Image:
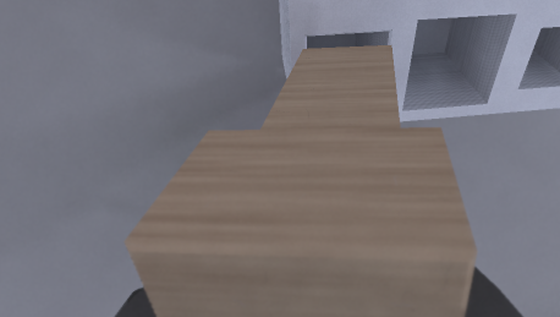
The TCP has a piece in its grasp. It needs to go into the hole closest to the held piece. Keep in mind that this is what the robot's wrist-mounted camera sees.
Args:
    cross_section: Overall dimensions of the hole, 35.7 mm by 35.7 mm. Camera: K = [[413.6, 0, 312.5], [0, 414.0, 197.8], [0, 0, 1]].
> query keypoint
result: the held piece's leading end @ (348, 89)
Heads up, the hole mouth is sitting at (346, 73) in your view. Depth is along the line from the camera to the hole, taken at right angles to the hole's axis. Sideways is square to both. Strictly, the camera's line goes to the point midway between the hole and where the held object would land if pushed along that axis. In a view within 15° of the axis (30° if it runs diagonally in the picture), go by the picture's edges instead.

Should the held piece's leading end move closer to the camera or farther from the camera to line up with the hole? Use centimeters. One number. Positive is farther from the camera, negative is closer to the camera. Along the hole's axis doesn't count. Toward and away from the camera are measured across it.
0.28
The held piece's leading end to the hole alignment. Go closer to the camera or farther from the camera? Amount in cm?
Farther, 0.28 cm
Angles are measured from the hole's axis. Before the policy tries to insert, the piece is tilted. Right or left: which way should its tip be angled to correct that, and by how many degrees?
Left, 10 degrees
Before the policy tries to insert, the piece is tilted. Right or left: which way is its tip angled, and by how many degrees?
Right, 10 degrees
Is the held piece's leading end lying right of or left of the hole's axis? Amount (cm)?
Left, 0.21 cm
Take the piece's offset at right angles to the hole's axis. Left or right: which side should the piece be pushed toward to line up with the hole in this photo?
right
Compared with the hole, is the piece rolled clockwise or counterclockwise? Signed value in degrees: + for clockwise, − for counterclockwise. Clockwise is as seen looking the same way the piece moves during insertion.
-4
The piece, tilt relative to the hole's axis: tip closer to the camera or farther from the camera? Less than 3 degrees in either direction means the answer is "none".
Farther
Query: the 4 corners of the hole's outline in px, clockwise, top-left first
(307, 37), (389, 32), (380, 105), (308, 110)
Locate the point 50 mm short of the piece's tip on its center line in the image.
(339, 145)
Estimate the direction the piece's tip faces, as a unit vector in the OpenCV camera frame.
[0.13, -0.57, 0.81]
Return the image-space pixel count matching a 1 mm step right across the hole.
2.2
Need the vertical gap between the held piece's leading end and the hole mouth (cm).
1.71 cm
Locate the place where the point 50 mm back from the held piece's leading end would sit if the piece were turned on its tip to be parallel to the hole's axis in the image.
(378, 165)
